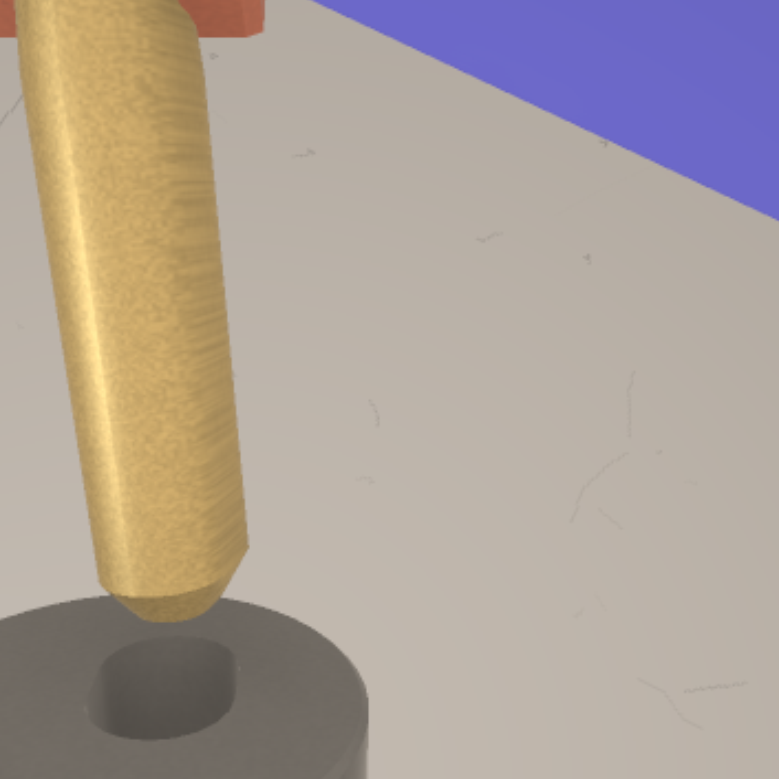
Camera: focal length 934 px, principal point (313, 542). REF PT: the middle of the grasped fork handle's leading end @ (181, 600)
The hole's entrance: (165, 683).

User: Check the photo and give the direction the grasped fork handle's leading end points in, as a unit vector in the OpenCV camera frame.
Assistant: [0.06, 0.94, 0.35]
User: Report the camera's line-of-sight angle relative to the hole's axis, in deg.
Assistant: 59
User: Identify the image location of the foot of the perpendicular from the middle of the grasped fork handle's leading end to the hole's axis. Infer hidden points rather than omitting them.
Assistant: (161, 625)
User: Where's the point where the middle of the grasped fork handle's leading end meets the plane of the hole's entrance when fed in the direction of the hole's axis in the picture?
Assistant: (184, 655)
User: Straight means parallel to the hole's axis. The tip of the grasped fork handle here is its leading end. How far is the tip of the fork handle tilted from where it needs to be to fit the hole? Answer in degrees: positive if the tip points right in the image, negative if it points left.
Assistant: +3°
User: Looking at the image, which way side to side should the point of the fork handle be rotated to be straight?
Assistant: Left
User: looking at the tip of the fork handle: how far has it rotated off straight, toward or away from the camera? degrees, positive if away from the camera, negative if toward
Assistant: -3°
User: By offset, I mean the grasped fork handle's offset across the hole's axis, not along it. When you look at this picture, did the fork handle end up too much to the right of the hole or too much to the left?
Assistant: right
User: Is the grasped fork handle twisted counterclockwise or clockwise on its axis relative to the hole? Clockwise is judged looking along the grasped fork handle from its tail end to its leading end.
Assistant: clockwise
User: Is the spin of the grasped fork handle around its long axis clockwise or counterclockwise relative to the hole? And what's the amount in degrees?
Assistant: 18 degrees clockwise
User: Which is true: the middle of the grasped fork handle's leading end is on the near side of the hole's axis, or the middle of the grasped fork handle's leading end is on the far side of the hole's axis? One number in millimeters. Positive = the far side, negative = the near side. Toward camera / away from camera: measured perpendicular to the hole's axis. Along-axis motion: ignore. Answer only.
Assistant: 5.0
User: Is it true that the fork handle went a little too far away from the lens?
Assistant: Yes
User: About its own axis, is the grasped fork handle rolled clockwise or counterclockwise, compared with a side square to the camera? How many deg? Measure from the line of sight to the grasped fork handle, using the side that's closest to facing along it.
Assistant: 28 degrees clockwise
